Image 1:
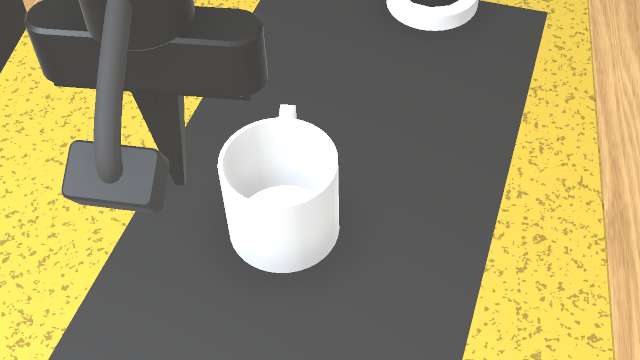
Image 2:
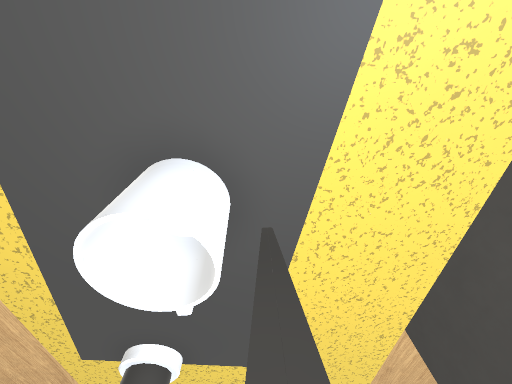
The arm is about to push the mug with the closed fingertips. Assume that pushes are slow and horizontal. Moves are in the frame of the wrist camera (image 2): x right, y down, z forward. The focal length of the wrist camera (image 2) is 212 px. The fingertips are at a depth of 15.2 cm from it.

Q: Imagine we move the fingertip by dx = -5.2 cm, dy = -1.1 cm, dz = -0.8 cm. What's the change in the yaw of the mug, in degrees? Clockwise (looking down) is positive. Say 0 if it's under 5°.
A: -21

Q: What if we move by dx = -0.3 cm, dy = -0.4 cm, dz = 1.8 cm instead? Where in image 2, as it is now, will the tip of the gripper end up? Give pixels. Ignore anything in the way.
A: [261, 220]

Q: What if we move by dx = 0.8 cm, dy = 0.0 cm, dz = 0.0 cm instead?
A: [277, 229]

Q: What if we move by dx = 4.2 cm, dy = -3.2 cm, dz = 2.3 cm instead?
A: [315, 186]

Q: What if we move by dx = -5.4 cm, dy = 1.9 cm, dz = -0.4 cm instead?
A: [189, 257]

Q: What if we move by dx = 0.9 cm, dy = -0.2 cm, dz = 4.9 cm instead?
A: [274, 218]

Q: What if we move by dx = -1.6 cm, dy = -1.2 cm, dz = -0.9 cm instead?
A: [243, 214]

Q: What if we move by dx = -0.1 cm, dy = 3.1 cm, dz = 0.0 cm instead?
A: [264, 273]
